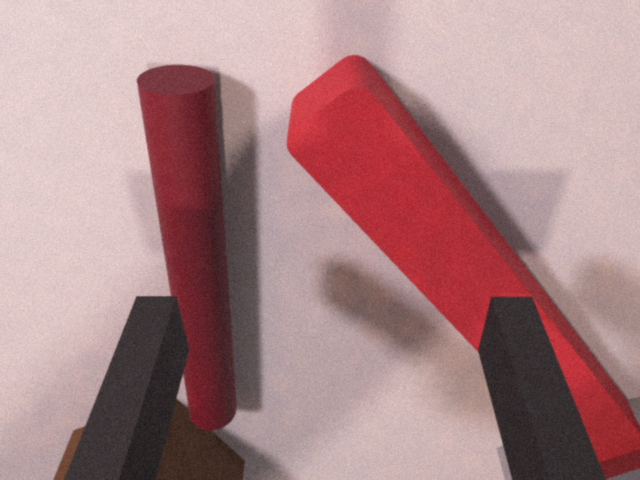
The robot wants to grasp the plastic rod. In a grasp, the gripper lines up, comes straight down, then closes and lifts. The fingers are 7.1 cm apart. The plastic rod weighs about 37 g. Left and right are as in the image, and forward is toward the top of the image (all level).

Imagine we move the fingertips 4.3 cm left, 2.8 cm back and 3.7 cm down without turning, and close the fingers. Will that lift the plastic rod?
No
